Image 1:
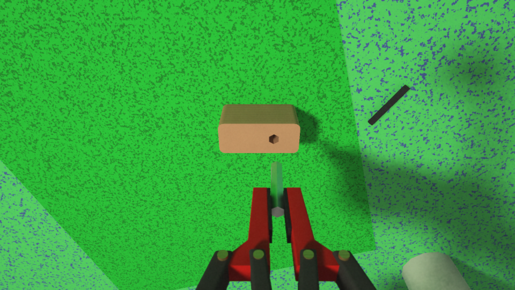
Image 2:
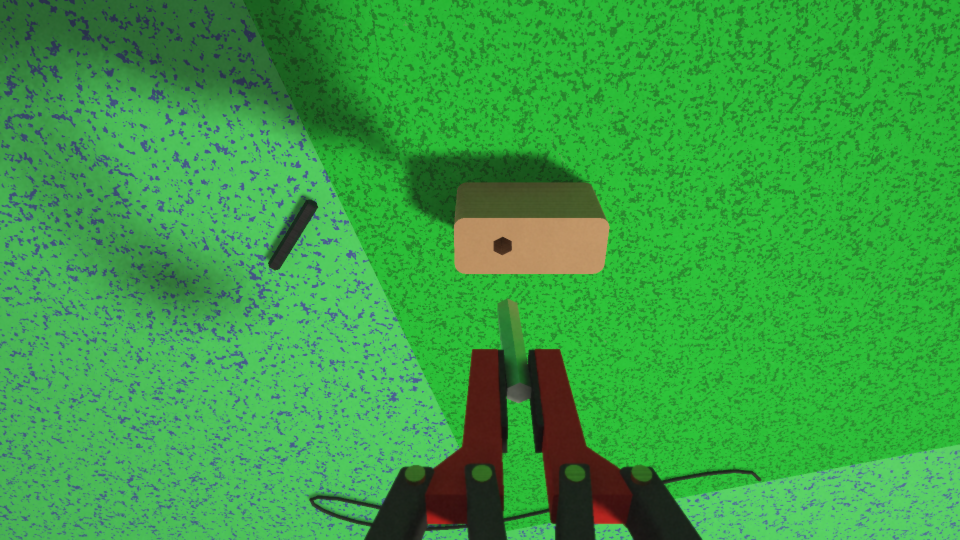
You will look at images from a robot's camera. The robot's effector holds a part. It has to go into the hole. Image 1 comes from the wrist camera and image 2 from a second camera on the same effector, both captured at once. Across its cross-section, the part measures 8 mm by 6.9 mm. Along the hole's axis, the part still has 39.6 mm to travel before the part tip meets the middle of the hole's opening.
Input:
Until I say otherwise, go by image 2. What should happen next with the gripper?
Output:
Tilt the part's back end 2° left, pivoting on its tip. Move the part 2.8 mm closer to the camera. Then push it straight in.
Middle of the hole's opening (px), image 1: (273, 139)
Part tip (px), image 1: (276, 166)
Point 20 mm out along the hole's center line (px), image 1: (275, 153)
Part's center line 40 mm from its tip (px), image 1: (277, 209)
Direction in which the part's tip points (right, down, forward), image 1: [0.04, -0.52, 0.85]
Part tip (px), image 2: (507, 307)
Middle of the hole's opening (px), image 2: (502, 246)
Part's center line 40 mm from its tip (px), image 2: (518, 387)
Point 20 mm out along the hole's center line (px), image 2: (504, 271)
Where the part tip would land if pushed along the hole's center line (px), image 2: (503, 252)
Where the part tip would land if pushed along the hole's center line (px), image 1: (273, 136)
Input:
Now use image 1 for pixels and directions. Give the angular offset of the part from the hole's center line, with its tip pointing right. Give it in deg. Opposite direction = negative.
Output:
2
